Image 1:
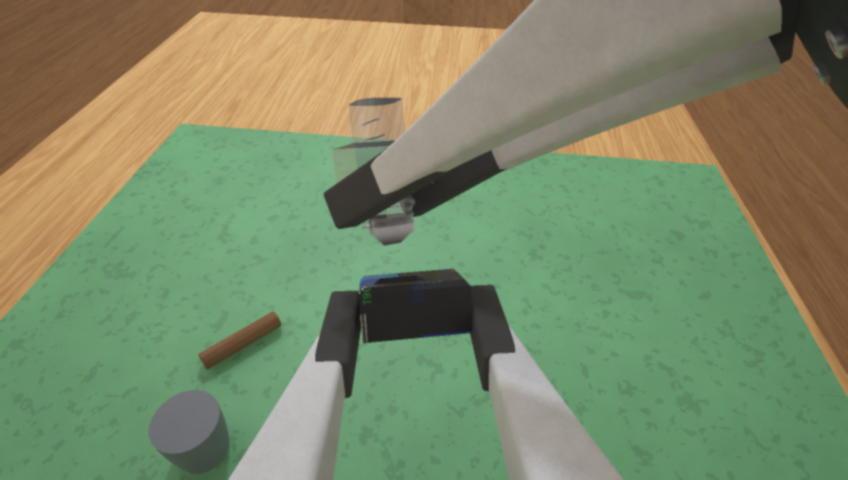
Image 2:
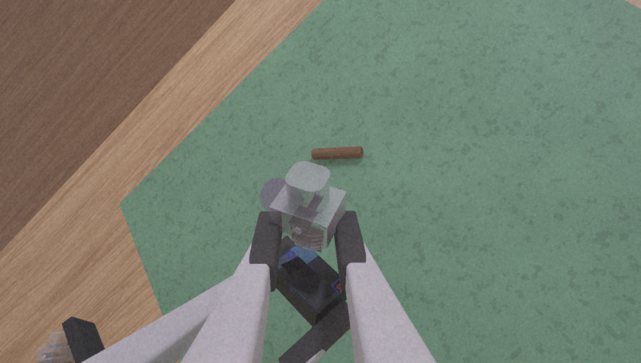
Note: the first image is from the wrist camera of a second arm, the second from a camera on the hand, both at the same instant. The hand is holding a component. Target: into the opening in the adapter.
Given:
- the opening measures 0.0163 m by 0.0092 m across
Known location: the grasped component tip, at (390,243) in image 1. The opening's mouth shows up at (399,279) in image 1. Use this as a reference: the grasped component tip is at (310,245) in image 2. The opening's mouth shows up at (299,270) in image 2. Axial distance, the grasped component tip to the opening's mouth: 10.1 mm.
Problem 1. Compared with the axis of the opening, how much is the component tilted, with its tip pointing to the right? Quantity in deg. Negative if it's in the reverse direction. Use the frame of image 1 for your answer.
2

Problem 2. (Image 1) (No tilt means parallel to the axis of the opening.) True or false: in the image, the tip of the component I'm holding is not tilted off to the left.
True

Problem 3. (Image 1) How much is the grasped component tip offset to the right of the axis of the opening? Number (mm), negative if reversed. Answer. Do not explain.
-1.9

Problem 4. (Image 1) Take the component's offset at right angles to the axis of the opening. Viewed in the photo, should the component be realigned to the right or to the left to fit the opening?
Right

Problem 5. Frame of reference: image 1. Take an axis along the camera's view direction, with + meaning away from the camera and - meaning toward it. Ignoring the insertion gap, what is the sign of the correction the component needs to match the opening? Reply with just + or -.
-

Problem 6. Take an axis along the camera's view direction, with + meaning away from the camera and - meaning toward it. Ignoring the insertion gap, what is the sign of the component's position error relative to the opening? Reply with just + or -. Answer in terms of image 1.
+

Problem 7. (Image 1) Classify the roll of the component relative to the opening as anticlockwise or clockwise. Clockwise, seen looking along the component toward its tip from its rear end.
anticlockwise
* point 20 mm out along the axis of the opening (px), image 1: (394,214)
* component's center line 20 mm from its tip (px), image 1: (383,181)
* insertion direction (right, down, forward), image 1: [0.06, 0.99, 0.12]
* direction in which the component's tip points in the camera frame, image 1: [0.10, 0.99, 0.13]
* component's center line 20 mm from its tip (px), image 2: (309,217)
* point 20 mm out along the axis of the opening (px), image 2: (298,246)
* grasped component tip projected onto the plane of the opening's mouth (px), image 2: (310,257)
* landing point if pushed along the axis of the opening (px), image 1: (392,275)

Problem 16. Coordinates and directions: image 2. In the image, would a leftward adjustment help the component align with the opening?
Yes
